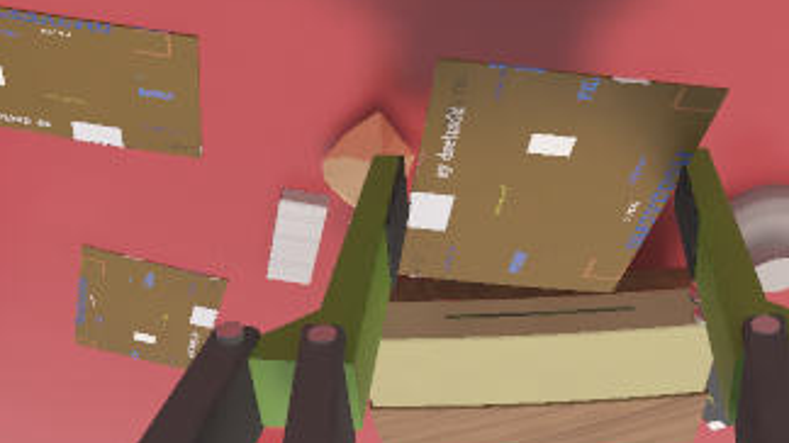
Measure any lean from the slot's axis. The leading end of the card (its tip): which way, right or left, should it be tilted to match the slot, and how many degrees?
Right, 12°

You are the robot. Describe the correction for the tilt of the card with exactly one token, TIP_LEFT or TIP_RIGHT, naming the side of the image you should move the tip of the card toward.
TIP_RIGHT

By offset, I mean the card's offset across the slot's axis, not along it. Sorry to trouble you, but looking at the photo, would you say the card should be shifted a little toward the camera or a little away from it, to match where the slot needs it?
away

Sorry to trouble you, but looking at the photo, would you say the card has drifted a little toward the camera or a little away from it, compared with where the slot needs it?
toward

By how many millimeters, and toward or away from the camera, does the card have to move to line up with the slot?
15.0 mm away from the camera.

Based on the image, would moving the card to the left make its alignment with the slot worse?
Yes

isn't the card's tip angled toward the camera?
no

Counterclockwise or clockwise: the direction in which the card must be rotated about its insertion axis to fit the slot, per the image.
counterclockwise

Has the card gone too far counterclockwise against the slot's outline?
No
